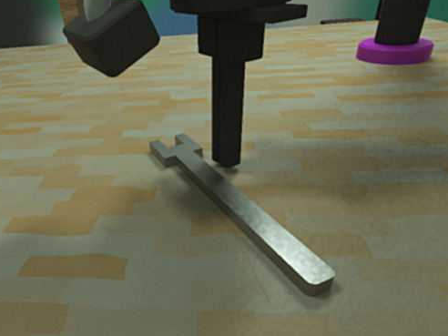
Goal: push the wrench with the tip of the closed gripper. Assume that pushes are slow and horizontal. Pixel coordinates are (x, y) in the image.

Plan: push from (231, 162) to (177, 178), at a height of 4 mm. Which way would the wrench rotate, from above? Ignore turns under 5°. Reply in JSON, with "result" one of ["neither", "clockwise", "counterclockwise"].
{"result": "counterclockwise"}
